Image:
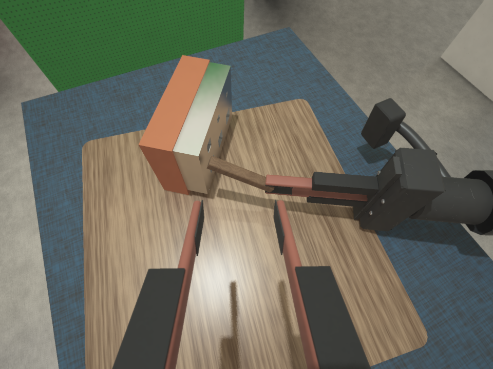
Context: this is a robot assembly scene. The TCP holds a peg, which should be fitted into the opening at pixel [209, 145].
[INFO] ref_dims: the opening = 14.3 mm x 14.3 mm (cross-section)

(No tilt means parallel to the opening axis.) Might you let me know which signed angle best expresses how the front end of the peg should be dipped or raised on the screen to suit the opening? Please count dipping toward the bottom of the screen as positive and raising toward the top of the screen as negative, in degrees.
+10°

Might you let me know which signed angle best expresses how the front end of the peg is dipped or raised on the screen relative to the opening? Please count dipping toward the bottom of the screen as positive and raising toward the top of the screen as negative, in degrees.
-10°

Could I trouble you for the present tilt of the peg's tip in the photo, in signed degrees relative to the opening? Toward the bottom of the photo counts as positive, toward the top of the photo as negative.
-10°

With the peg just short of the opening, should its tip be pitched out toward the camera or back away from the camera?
Back away from the camera

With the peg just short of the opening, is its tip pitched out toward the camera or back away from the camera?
Out toward the camera

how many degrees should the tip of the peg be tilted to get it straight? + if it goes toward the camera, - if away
-16°

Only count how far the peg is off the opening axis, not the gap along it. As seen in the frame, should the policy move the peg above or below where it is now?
Above
